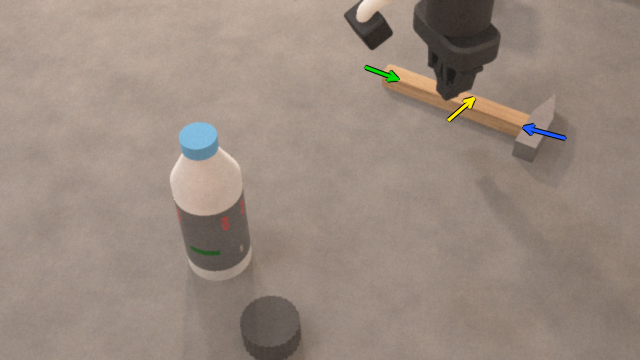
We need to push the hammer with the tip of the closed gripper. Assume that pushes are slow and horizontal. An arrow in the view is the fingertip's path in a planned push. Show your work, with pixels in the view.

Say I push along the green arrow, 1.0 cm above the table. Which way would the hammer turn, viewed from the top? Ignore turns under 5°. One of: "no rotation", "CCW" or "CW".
Center of mass: [526, 127]
Path: [366, 67] to [396, 78]
Looking along the push, its line passes 0.1 cm left of the center of mass.
That leaves almost no lever to turn it.
Answer: no rotation
